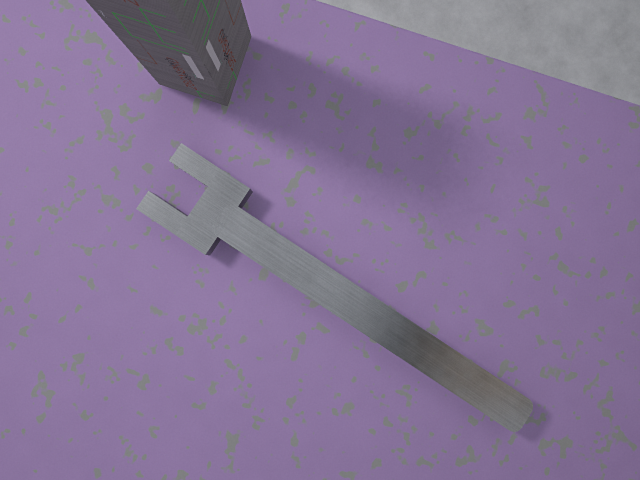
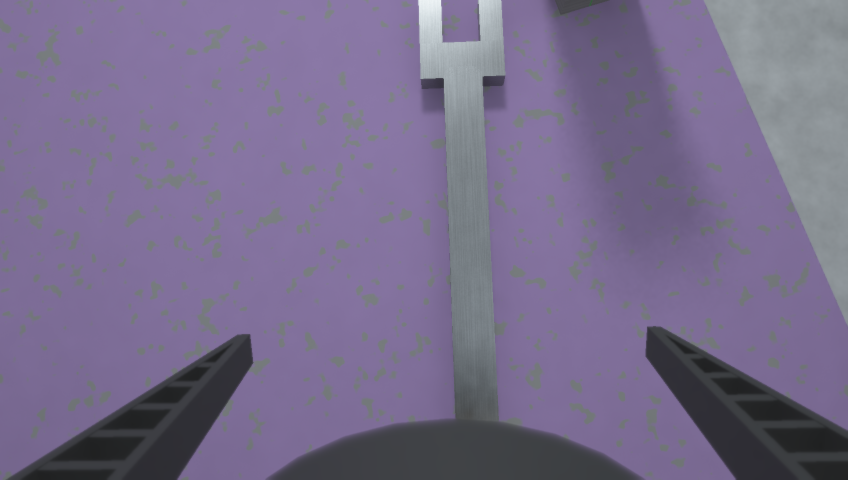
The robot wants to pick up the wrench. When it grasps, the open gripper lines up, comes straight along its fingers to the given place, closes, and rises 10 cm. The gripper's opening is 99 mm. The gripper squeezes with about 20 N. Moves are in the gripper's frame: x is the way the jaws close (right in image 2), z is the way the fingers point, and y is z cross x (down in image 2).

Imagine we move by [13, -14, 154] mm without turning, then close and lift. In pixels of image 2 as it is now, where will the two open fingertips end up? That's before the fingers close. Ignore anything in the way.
[371, 195] and [568, 189]

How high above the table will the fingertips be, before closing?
23 mm

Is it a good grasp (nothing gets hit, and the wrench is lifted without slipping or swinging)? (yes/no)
no
